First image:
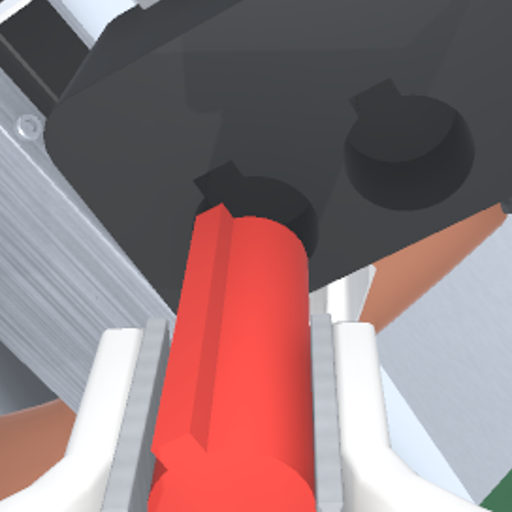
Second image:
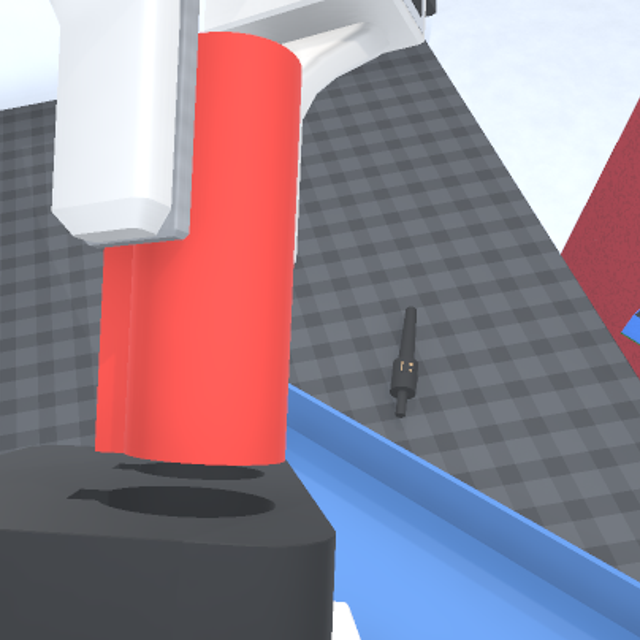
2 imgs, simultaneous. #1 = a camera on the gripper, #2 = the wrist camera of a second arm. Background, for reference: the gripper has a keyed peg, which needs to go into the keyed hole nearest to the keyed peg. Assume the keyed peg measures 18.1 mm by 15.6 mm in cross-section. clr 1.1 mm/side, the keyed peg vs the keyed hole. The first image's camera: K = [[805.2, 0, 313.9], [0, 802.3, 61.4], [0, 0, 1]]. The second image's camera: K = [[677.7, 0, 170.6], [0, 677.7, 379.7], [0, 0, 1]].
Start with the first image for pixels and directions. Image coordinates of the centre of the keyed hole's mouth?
[255, 231]

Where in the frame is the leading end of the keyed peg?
[250, 265]

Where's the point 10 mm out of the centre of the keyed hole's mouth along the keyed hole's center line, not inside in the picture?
[252, 276]

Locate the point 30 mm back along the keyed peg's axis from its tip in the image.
[236, 448]

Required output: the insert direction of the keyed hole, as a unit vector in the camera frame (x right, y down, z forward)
[-0.02, -0.38, 0.92]

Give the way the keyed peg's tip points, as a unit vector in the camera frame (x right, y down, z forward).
[-0.03, -0.38, 0.92]

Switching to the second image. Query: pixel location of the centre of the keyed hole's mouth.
[185, 499]

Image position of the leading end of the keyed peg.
[203, 455]

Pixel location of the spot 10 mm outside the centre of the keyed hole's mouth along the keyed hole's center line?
[189, 399]

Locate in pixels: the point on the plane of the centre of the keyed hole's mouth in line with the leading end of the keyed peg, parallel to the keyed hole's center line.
[201, 503]

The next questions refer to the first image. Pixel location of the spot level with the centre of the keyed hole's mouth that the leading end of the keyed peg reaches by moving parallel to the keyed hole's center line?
[252, 245]

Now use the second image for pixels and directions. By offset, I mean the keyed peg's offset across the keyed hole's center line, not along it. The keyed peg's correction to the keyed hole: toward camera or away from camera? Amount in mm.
Away from camera, 1.7 mm.

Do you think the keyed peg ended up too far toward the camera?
Yes

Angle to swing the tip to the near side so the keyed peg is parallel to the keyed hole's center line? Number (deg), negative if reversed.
-0.1

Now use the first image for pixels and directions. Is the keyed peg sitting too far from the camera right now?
Yes

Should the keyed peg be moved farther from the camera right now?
No
